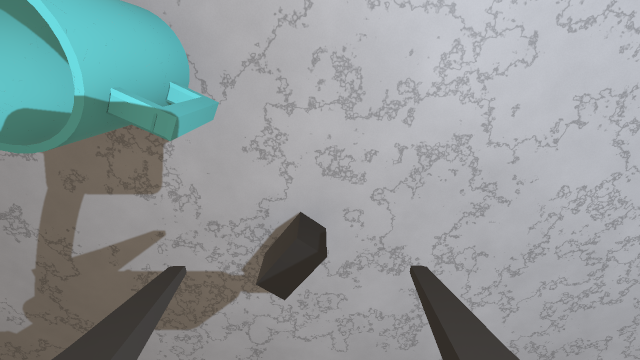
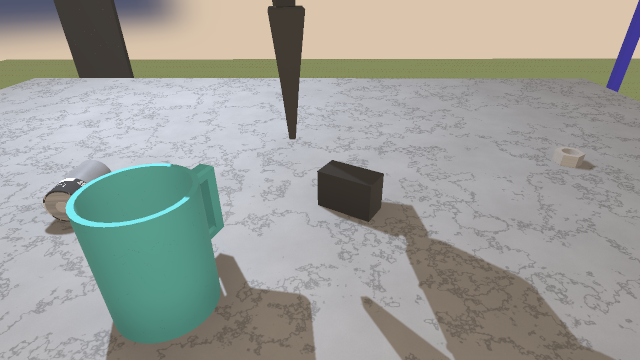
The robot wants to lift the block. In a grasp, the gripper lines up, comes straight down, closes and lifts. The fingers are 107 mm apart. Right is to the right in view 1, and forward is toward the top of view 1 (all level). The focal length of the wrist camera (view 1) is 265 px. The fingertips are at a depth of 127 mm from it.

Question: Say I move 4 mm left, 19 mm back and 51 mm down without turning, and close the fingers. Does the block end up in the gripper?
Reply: No

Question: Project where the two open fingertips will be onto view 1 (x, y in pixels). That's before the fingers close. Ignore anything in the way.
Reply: (220, 238) and (376, 237)

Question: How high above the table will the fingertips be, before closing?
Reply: 40 mm
